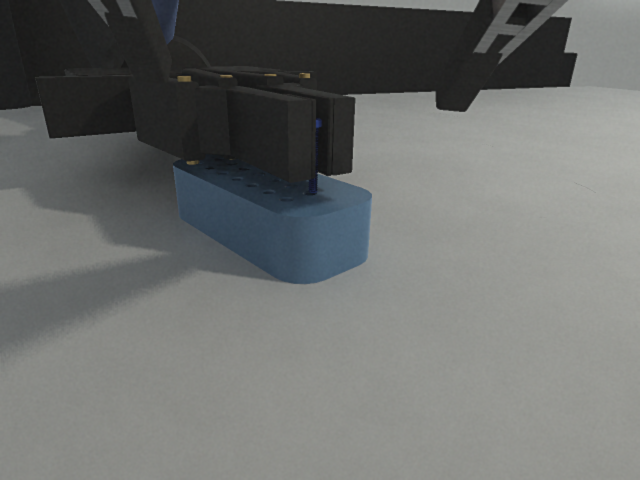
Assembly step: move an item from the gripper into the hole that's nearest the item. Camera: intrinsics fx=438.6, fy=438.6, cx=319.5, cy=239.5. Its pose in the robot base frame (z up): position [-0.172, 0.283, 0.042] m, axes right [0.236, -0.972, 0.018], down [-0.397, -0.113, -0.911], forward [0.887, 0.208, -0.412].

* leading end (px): [312, 191]
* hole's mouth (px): [309, 193]
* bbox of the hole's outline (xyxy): [304, 191, 315, 194]
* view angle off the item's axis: 72 degrees
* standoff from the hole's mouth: 1.1 mm
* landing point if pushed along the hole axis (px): [312, 194]

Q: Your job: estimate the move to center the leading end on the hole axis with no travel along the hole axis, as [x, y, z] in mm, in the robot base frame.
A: [1.4, 1.4, 0.0]

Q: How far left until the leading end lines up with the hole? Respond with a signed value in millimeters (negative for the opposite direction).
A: +1.0

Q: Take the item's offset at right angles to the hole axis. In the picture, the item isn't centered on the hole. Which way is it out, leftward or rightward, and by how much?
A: Rightward, 1.0 mm

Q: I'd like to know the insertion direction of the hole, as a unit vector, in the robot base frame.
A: [0.00, 0.00, -1.00]

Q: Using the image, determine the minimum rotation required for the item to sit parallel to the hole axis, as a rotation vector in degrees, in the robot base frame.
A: [0, 0, 0]

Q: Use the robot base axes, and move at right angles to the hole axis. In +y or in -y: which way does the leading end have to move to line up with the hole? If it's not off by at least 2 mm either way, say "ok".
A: ok

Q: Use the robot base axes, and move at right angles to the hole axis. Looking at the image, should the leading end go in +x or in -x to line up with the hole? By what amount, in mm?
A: 1.4 mm +x
